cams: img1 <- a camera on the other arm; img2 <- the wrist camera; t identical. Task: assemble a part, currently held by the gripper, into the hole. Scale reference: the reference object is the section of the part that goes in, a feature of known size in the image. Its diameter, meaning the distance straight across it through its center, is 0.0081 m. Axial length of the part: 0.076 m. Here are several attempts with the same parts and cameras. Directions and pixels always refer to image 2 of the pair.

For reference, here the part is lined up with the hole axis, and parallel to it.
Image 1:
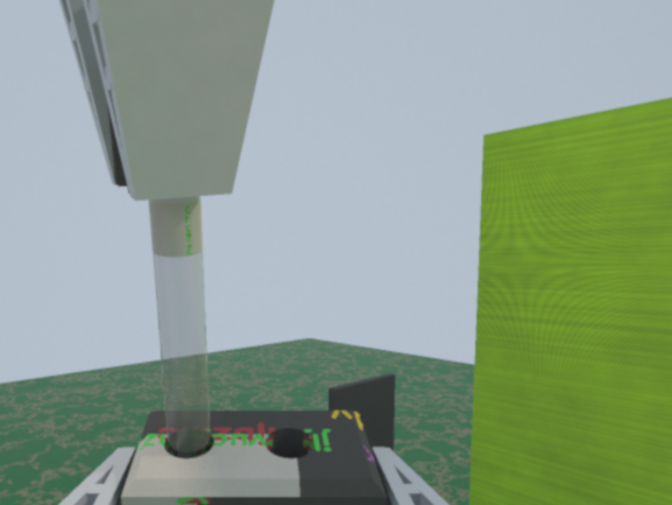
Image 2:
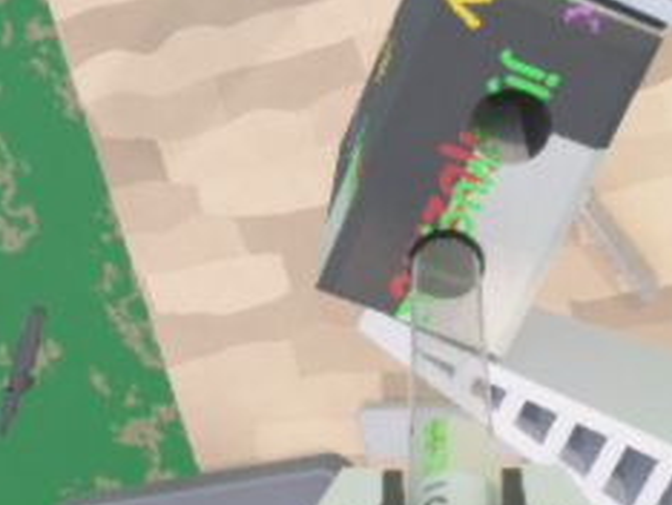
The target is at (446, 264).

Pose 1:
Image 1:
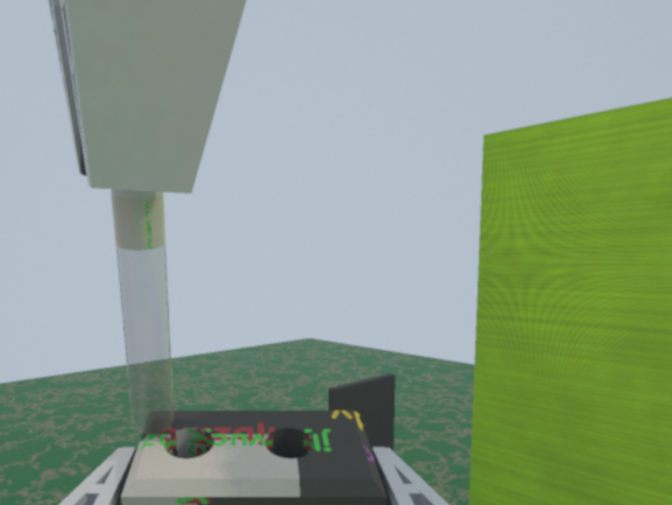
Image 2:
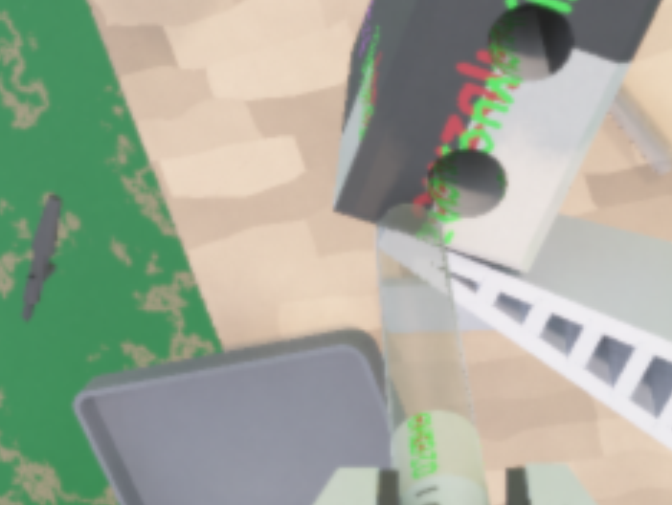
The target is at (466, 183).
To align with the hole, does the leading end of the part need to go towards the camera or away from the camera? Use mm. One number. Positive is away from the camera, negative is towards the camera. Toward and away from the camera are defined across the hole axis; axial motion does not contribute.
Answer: -5.3

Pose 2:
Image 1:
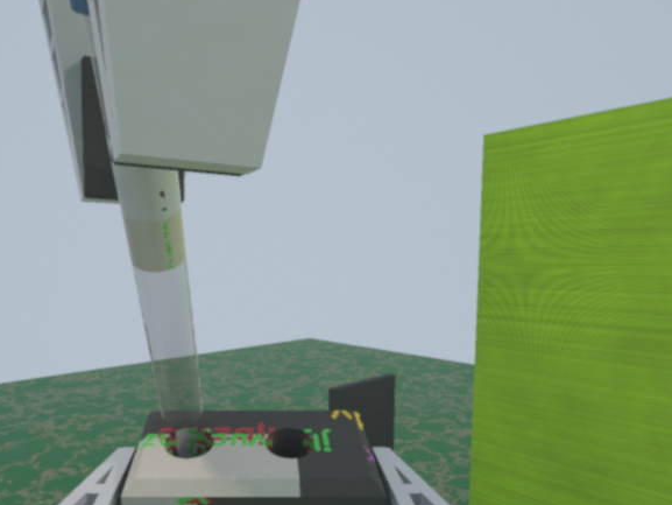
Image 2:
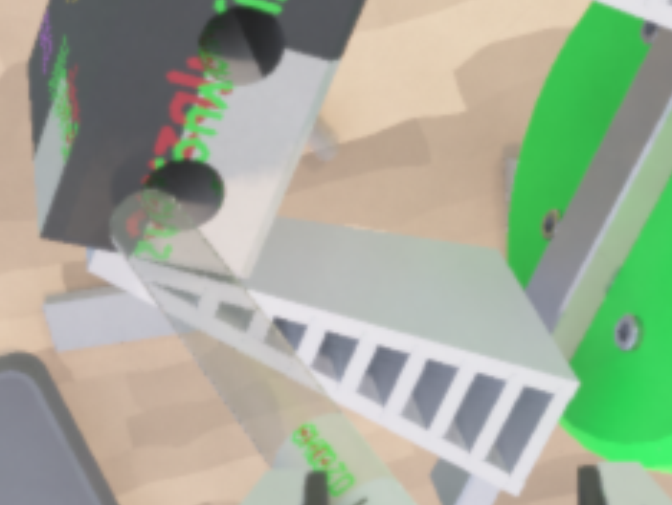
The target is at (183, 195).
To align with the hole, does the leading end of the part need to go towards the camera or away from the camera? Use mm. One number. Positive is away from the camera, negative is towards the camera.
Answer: 0.8
